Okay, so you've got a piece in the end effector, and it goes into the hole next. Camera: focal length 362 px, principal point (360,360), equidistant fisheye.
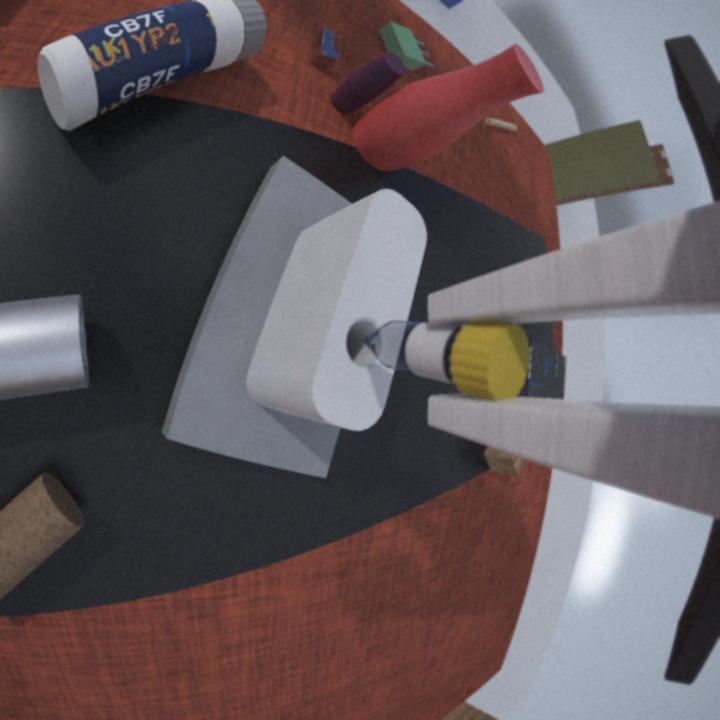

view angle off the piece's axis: 37 deg

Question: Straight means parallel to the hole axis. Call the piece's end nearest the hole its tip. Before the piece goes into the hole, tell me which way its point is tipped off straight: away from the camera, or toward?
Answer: Away

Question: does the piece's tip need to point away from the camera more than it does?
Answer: no
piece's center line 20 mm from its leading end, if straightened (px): (425,336)
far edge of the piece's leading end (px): (373,340)

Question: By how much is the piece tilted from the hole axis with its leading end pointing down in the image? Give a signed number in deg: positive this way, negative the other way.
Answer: -8

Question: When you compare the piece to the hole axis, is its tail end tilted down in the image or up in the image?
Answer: down
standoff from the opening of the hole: 8.0 mm
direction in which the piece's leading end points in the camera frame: [-0.57, -0.14, 0.81]

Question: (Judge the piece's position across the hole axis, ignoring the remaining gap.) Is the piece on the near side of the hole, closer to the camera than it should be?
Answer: Yes

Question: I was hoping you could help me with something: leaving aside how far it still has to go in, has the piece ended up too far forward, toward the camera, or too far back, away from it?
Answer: forward
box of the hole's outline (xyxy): [348, 320, 383, 367]
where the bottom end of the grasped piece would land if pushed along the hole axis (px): (350,341)
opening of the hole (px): (366,343)
